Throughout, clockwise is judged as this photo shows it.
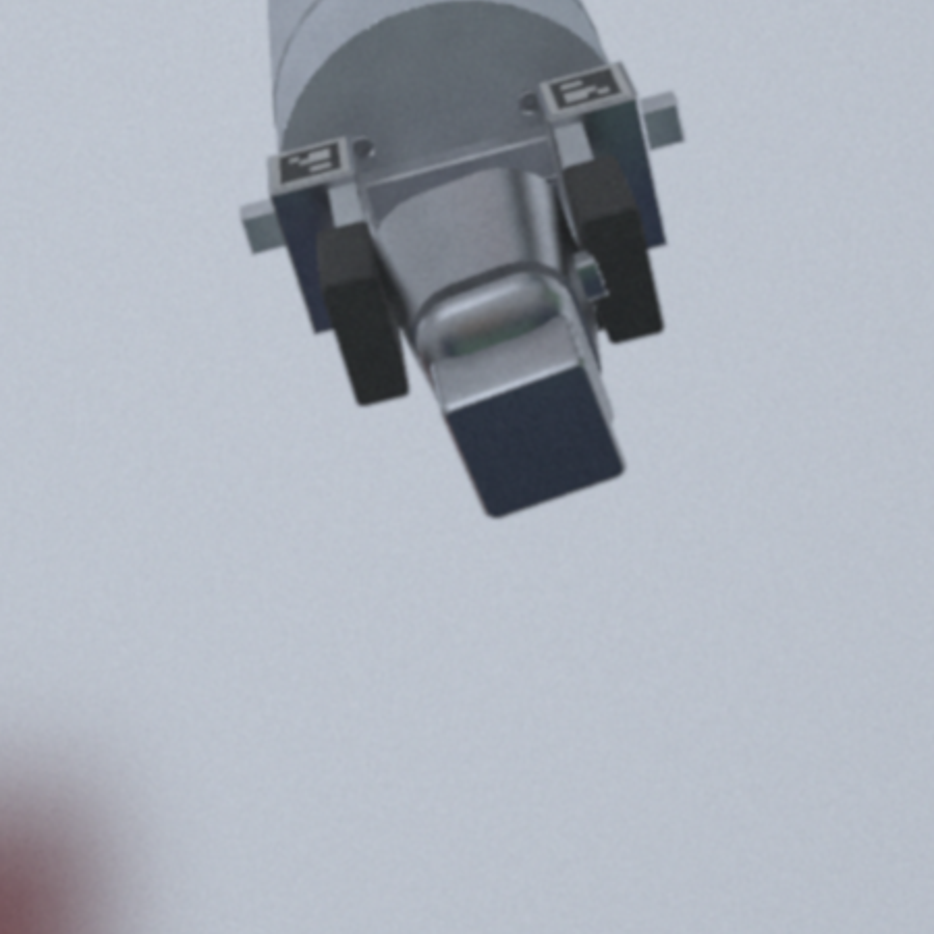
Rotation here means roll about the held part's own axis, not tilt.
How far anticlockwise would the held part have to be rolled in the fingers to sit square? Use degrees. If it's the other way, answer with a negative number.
-6
